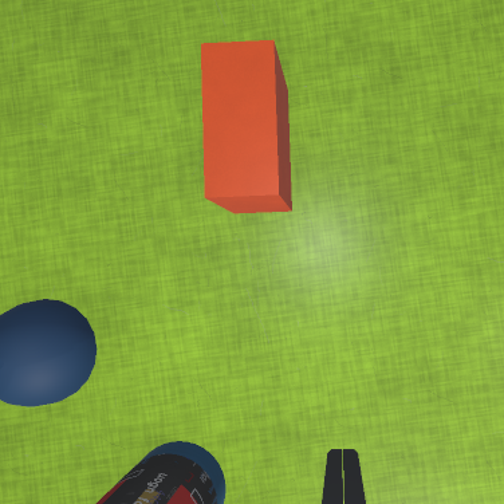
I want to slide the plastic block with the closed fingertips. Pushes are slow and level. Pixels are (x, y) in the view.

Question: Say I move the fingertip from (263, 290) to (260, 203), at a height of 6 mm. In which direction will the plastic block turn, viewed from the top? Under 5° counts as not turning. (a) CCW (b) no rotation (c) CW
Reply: b
